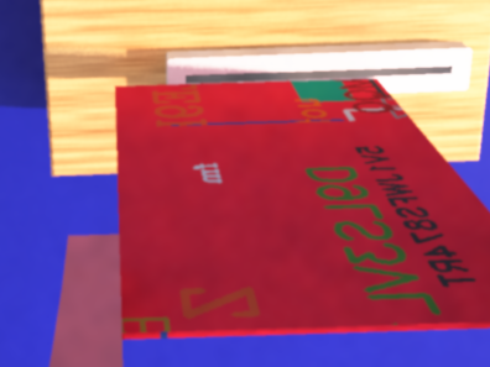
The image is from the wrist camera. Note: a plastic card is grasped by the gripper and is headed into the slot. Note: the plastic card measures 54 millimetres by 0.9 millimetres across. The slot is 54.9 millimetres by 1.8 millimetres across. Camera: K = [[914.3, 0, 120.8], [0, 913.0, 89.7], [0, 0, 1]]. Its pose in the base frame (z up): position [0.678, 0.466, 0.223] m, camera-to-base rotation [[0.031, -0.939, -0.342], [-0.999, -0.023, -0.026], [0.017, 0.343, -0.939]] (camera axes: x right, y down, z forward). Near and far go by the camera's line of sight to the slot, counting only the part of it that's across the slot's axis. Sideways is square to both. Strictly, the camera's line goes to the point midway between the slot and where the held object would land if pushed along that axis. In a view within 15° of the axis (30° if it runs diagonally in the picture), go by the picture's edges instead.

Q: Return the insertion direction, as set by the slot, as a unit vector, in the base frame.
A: [0.00, 0.00, -1.00]
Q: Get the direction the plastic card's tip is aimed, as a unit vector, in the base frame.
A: [0.00, 0.00, -1.00]
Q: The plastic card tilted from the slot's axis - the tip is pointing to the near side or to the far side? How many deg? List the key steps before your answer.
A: If it were straight, the plastic card would be seen about 21° from end-on
It's seen about 21° from end-on
Its rear end leans 21 - 21 = 0°
So: 0°
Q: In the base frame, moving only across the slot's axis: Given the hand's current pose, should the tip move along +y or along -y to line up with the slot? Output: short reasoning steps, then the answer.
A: Move right ≈ 13.9 mm, along [0.53, -0.85, 0.00]
Move to the far side ≈ 5.9 mm, along [-0.85, -0.53, 0.00]
y: 13.9 × -0.85 + 5.9 × -0.53 = -14.9 mm
So: -y
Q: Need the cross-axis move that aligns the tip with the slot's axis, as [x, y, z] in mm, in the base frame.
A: [2.4, -14.9, 0.0]
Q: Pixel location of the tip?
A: (245, 84)
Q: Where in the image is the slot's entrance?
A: (319, 74)
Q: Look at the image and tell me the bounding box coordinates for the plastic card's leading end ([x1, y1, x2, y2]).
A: [121, 78, 370, 89]
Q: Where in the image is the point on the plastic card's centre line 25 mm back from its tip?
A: (266, 130)
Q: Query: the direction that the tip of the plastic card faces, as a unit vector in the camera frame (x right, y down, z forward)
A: [-0.02, -0.34, 0.94]
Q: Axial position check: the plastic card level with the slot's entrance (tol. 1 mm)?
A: yes
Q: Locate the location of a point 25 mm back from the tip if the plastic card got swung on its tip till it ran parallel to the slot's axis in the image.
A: (266, 130)
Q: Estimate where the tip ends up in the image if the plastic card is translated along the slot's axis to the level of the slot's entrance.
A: (245, 83)
